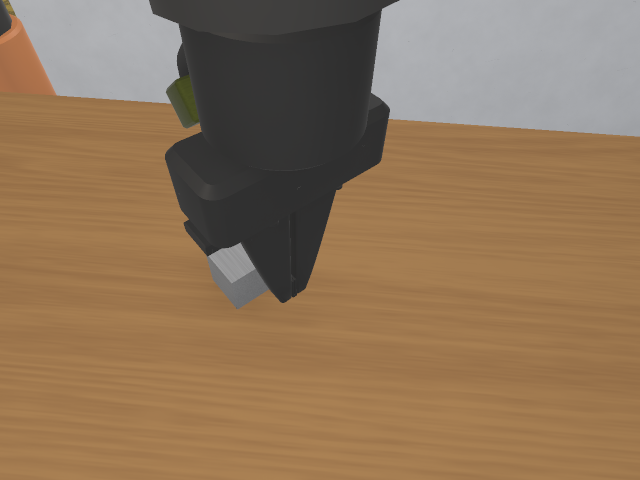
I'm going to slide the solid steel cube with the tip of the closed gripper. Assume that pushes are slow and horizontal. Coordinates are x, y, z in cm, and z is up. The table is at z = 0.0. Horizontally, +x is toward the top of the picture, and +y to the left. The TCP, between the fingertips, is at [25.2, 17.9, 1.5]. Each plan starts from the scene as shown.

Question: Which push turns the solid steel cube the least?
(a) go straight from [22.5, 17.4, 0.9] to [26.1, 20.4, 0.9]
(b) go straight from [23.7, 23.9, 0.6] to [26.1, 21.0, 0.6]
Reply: (a)

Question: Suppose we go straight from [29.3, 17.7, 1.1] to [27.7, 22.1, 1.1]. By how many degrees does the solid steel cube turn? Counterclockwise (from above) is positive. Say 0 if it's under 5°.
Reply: 58

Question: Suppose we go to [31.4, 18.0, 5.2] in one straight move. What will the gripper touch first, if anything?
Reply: Nothing

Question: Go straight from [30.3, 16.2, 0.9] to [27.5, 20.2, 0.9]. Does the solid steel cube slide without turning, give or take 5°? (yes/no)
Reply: yes

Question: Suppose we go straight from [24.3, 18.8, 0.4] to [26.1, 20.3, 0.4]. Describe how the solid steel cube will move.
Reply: It slides along with almost no turn.

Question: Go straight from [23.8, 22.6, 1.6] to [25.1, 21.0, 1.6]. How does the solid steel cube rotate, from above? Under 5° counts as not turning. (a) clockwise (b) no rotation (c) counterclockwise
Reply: c

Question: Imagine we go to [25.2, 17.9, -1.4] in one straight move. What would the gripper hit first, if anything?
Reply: The table

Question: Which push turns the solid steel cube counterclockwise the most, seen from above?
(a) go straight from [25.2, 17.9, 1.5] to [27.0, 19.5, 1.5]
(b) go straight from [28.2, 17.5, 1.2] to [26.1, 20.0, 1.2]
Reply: (a)
